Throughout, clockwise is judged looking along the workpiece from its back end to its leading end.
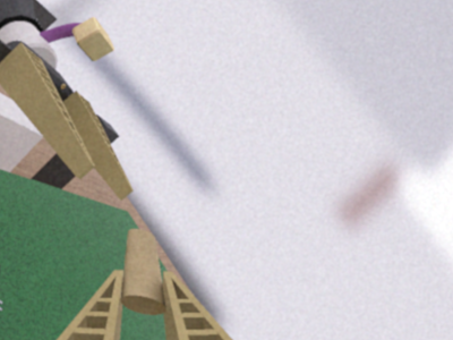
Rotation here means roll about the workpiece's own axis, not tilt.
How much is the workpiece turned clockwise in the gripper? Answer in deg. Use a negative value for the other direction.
+15.2

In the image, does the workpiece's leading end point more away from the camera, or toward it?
Away
